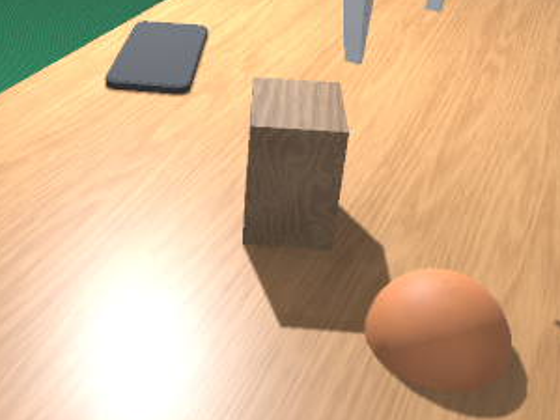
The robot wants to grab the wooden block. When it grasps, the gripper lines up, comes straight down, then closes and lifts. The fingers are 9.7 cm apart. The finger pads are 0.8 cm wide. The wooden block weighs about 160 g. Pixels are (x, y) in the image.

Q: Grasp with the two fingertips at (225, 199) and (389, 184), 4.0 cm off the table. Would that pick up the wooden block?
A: No
